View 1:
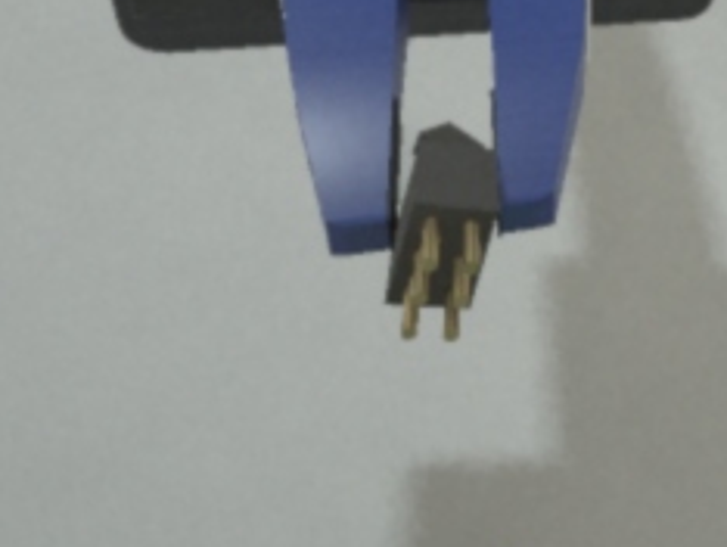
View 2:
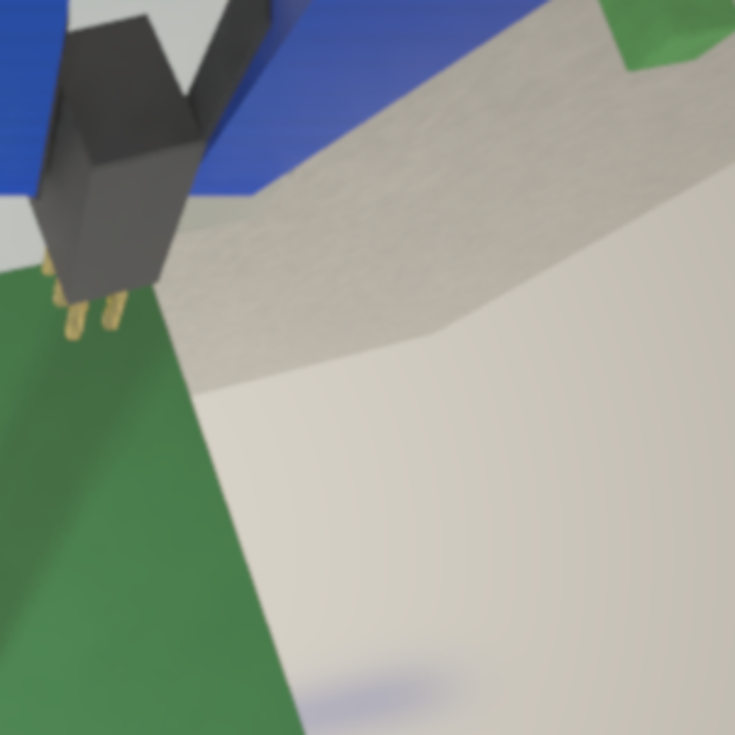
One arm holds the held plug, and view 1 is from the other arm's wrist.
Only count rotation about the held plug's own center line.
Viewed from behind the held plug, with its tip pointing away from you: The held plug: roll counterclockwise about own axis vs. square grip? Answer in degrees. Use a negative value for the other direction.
+16
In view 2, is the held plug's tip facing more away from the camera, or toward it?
away
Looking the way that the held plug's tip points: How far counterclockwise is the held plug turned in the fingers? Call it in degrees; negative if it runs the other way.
+16
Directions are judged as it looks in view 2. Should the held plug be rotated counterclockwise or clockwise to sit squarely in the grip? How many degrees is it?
16° clockwise
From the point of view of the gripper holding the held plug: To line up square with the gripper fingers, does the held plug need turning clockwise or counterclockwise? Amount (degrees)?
16° clockwise
